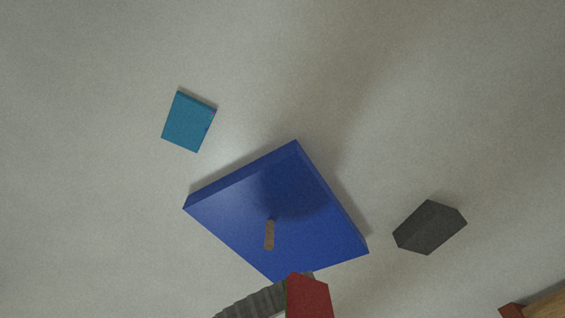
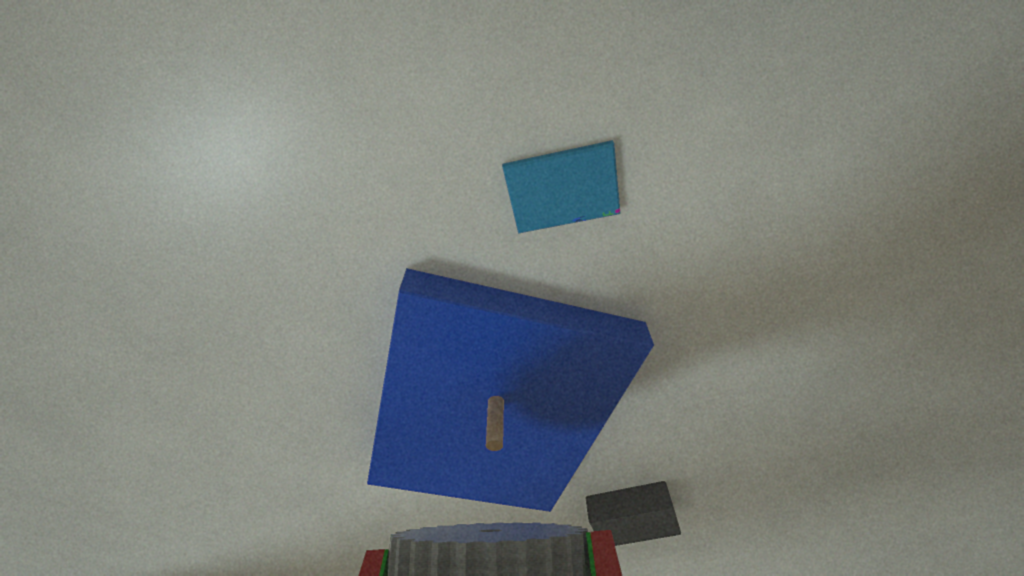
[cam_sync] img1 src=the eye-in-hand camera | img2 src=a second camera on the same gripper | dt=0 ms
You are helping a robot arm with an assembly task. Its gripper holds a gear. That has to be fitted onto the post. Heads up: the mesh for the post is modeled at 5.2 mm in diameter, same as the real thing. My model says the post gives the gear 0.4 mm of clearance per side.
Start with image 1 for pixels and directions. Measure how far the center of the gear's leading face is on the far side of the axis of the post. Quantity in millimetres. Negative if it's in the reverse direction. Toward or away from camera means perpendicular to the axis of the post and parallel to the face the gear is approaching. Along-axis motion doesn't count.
-0.5

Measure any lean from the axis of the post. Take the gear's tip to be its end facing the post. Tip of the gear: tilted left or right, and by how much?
Left by 24.9°

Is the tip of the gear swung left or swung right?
It's swung left.

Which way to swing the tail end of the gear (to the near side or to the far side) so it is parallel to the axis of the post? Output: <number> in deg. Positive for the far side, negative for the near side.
-19.8

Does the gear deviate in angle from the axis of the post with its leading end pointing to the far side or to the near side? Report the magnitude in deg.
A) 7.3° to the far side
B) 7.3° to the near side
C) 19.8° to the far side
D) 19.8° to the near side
D
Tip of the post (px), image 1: [268, 247]
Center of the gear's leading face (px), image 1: [264, 294]
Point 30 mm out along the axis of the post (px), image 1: [265, 305]
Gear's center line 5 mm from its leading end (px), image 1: [268, 306]
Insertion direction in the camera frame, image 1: [0.00, -0.58, 0.81]
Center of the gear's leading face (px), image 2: [490, 530]
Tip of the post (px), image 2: [494, 445]
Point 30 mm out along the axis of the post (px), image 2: [490, 551]
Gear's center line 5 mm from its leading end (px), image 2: [490, 553]
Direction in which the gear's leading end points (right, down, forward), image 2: [-0.02, -0.92, 0.39]
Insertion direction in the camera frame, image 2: [0.00, -0.58, 0.81]
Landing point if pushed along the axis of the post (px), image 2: [493, 443]
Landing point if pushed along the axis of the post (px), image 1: [267, 246]
